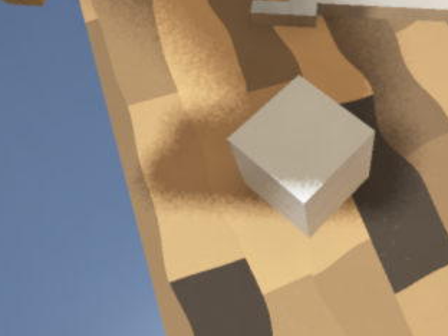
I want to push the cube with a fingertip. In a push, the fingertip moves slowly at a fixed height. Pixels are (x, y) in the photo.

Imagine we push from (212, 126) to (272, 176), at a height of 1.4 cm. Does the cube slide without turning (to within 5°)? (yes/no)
no
